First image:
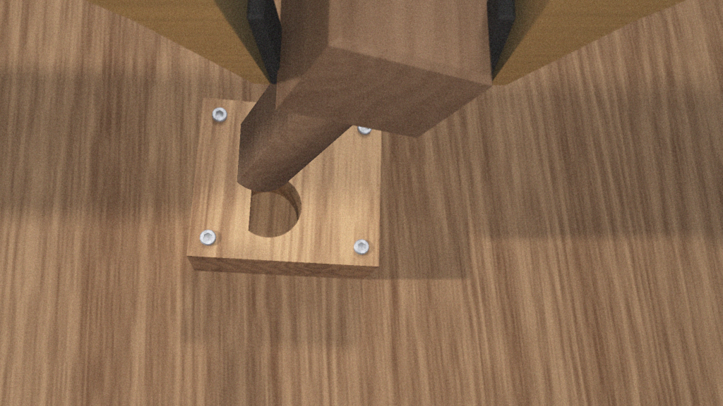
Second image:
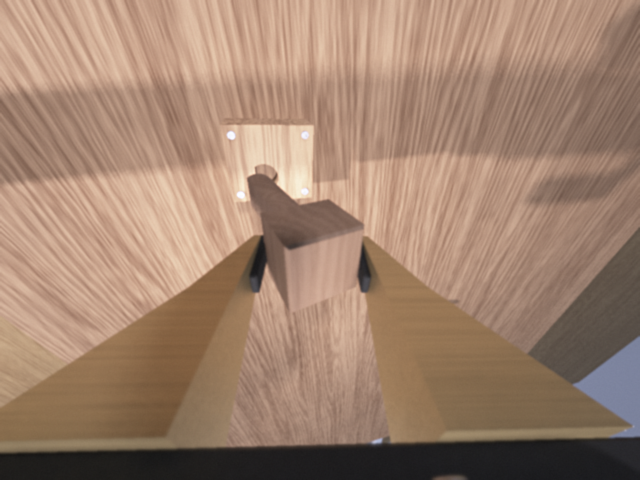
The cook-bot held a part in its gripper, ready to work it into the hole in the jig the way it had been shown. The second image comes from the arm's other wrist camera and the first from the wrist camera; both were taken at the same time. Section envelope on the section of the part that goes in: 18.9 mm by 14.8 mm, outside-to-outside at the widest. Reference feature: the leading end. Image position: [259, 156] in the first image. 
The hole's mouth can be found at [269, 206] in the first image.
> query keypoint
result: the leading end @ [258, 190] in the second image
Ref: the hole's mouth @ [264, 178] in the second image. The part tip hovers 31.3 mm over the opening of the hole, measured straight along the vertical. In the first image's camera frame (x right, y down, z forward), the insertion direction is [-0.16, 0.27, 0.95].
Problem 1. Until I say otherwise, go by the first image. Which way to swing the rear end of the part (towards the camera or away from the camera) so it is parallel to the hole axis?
Towards

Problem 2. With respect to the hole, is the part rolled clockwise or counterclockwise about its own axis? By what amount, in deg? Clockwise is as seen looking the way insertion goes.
1° counterclockwise

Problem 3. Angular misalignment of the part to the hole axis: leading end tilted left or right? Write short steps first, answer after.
Leading end at [259, 156]
50 mm back along its center line: [339, 68]
If it were straight, that would be at [264, 64]
The difference has a component of 75.6 px right
At about 5.58 px/mm, that's 75.6 / 5.58 = 13.5 mm
Its rear end leans asin(13.5 / 50) = 16° that way, so its leading end points left
Answer: Left

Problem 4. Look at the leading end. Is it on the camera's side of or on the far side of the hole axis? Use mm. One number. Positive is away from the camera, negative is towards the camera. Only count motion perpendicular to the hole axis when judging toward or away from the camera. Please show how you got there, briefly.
The first image: leading end at [259, 156], hole at [269, 206]
The second image: leading end at [258, 190], hole at [264, 178]
Let g be the gap along the axis, d the offset away from the first image's camera, and s the offset to the right in the first image
s ≈ -3.7 mm
In the first image it looks 12.1 mm out along the axis: 0.25 g + 0.97 d + 0.04 s = 12.1
In the second image it looks 6.4 mm out along the axis: 0.34 g - 0.94 d - 0.01 s = 6.4
Solving: g = 31.3 mm, d = 4.6 mm
Answer: 4.6
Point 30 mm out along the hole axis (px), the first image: [272, 176]
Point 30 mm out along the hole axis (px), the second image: [265, 196]
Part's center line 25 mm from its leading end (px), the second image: [272, 207]
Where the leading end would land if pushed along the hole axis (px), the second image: [258, 171]
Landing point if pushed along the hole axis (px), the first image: [257, 190]

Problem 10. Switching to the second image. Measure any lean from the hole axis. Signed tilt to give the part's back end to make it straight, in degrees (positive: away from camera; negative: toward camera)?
+3°

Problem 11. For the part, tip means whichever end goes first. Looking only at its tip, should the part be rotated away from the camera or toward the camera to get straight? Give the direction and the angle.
Toward the camera, 3°

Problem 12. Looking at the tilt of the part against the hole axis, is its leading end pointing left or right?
Left

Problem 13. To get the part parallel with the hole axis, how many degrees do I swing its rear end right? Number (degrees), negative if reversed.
-16
